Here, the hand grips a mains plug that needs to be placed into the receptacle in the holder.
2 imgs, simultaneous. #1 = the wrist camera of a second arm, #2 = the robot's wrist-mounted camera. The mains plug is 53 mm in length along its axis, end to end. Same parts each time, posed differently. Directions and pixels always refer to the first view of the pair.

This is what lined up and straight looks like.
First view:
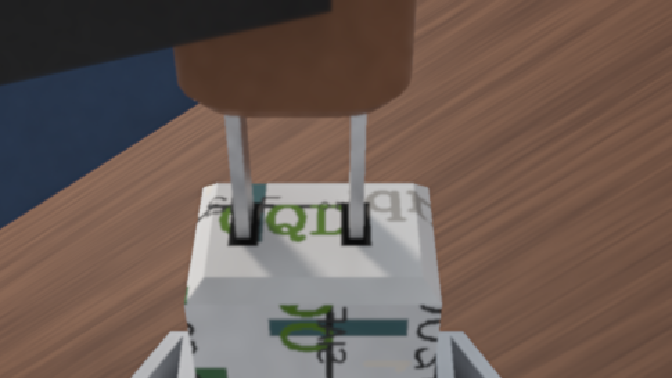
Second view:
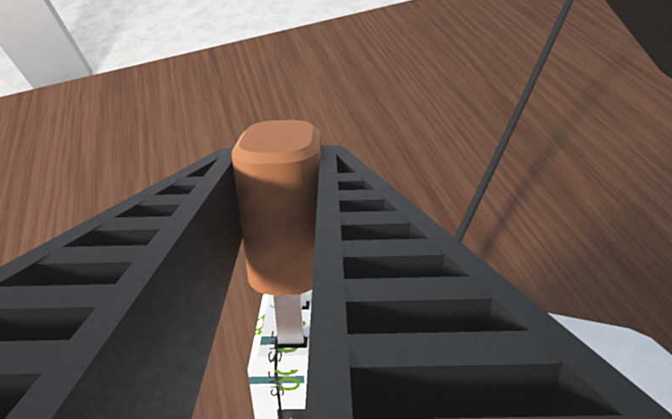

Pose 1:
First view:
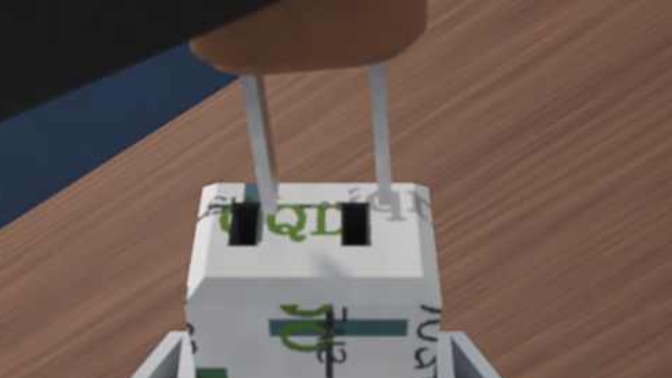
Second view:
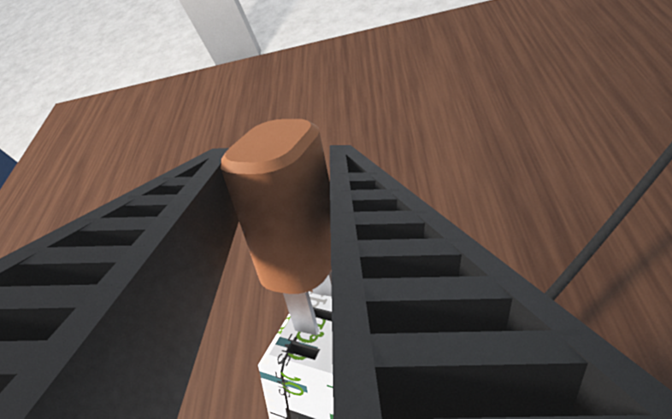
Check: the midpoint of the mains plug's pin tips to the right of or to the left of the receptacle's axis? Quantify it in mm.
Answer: 3 mm right
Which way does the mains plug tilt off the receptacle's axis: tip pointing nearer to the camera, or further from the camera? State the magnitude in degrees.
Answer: 4 degrees nearer
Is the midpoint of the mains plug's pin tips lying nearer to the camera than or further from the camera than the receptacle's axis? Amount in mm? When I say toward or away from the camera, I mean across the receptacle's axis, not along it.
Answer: 0 mm
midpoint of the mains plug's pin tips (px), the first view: (327, 196)

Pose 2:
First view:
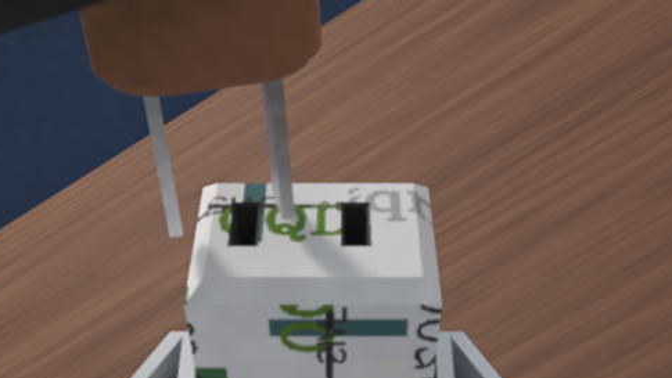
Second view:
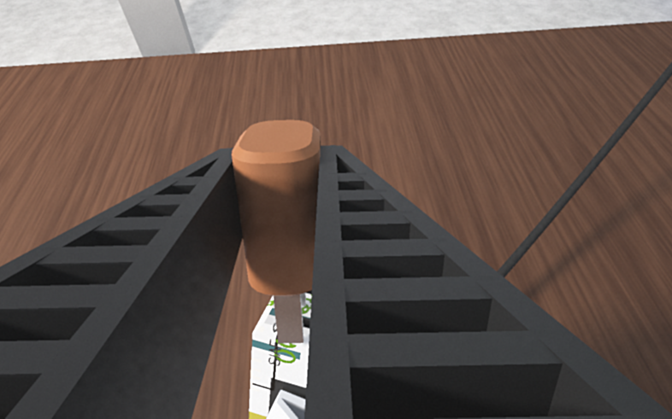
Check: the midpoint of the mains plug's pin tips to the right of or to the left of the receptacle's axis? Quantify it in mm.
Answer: 8 mm left
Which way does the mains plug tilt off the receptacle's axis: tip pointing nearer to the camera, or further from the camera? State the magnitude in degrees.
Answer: 7 degrees nearer
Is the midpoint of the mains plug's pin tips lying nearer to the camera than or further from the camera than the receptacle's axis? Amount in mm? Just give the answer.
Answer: 1 mm further
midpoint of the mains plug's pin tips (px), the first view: (229, 216)

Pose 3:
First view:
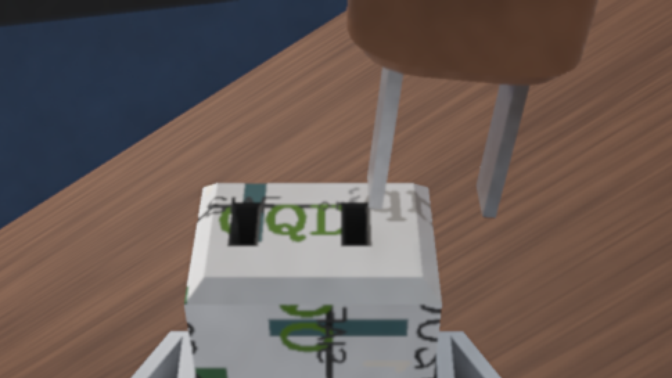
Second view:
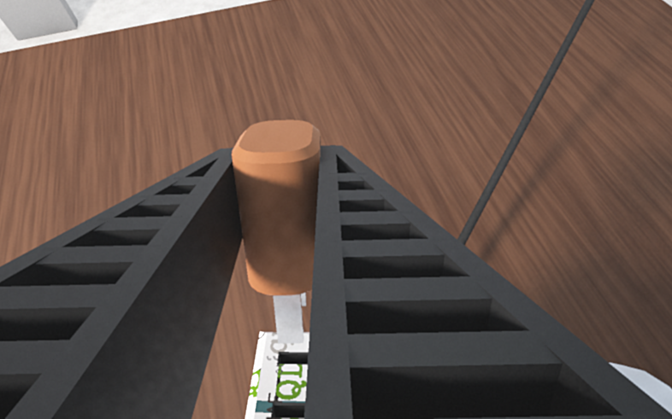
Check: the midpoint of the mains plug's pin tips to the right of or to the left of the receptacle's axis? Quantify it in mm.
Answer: 15 mm right
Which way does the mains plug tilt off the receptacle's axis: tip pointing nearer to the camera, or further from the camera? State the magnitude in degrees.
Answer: 3 degrees nearer
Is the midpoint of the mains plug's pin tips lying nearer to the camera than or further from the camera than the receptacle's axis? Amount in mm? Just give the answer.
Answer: 1 mm further
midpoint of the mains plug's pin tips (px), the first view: (429, 199)

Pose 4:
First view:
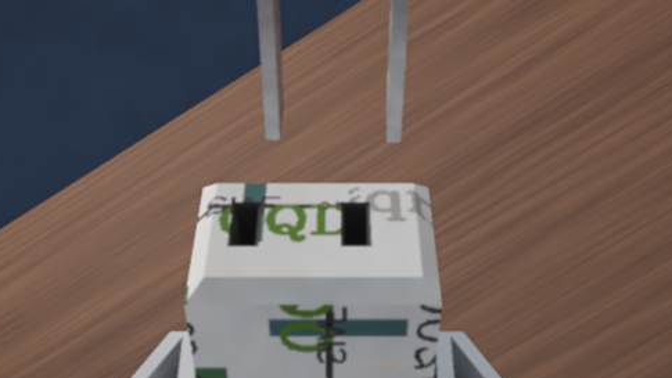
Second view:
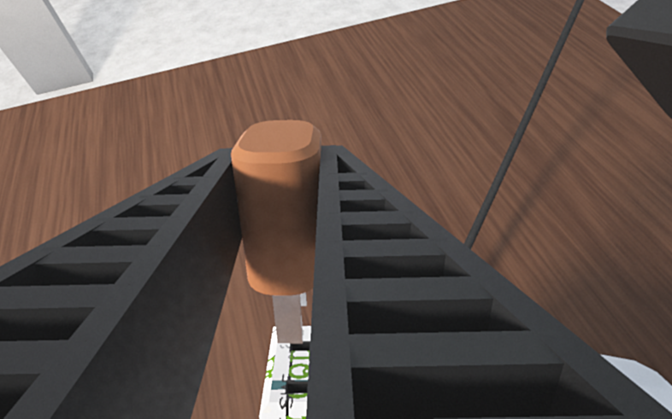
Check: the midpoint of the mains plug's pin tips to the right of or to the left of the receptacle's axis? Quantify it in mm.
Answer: 4 mm right
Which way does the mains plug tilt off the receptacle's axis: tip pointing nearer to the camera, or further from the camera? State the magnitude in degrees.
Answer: 0 degrees
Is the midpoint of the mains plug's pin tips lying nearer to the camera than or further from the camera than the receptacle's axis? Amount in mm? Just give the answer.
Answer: 2 mm further
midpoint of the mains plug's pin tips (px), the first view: (334, 126)

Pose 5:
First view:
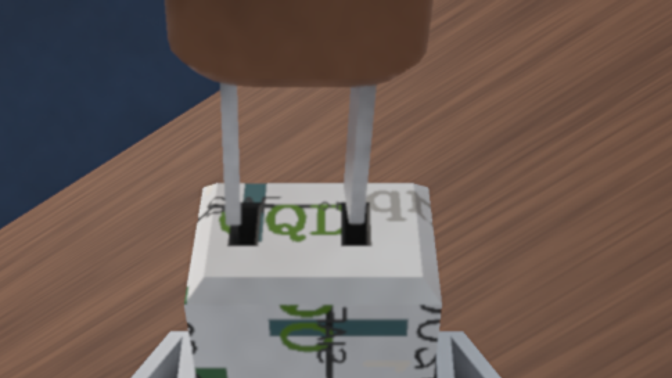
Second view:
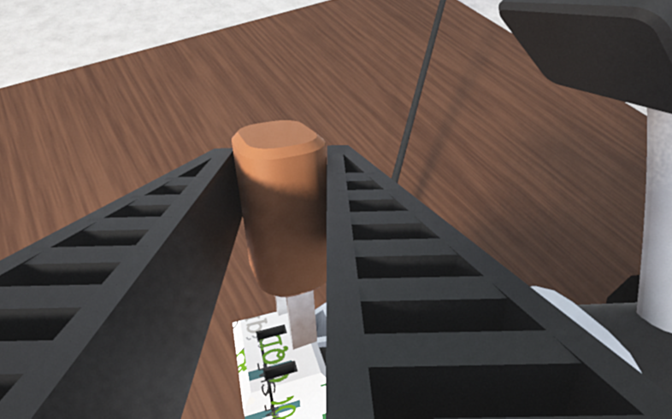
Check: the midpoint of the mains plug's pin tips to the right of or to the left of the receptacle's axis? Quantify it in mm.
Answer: 1 mm left
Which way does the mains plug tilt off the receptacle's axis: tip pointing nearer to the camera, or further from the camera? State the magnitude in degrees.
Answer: 0 degrees
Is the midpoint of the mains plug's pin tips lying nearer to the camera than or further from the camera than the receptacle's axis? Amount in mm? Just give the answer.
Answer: 6 mm nearer
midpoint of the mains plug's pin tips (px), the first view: (293, 208)
